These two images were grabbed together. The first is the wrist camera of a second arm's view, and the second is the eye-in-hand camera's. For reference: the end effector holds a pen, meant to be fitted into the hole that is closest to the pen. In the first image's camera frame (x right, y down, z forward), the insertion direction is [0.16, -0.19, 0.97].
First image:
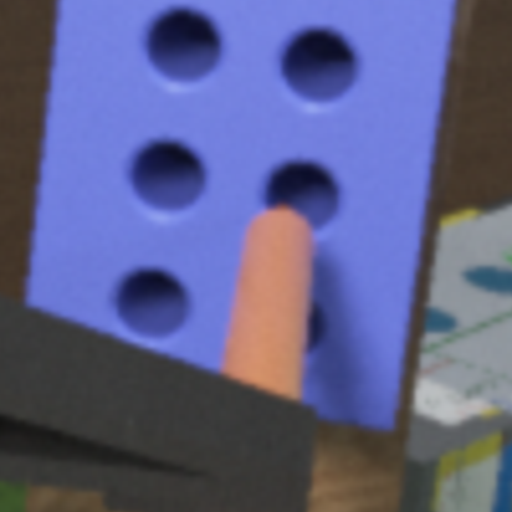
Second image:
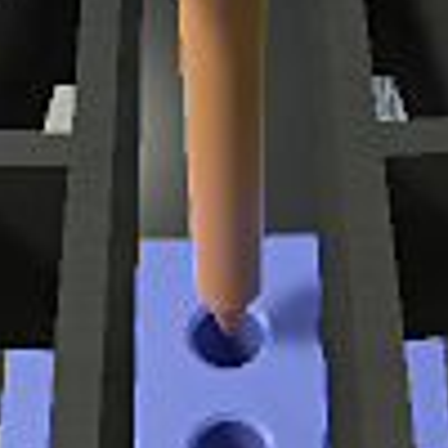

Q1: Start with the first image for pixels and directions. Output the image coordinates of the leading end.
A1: [283, 208]

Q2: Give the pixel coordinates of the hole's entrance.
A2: [300, 200]

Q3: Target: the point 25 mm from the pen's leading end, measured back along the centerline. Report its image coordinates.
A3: [276, 266]

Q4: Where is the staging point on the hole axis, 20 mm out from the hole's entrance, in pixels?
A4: [286, 244]

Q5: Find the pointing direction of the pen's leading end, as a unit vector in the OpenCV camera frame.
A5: [0.11, -0.20, 0.97]

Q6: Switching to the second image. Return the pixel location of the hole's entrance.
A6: [228, 334]

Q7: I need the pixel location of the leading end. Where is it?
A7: [229, 334]

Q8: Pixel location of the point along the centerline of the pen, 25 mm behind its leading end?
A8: [227, 245]

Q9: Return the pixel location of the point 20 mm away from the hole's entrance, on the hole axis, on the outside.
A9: [227, 273]

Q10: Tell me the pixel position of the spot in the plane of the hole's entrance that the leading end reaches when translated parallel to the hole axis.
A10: [229, 346]

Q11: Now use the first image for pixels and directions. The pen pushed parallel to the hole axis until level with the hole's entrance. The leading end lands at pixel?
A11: [286, 199]

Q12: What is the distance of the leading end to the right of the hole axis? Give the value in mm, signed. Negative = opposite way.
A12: -1.8
